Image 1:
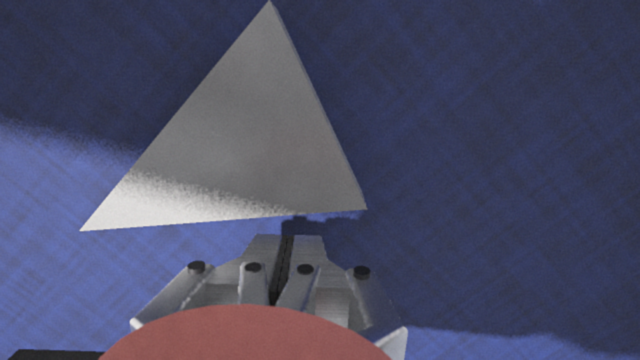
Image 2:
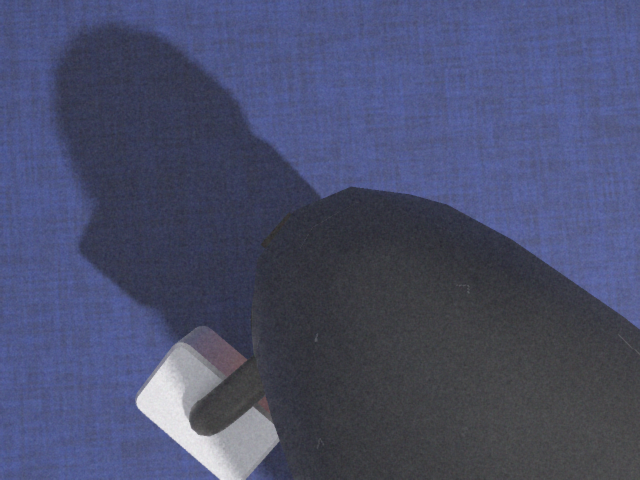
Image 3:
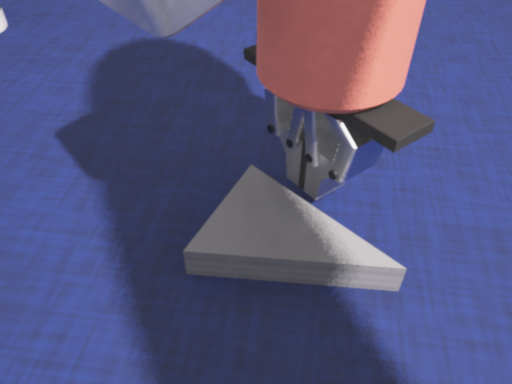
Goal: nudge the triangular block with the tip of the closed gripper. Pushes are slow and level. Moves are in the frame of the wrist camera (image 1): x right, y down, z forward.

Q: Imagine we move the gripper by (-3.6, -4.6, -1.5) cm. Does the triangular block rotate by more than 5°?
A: Yes
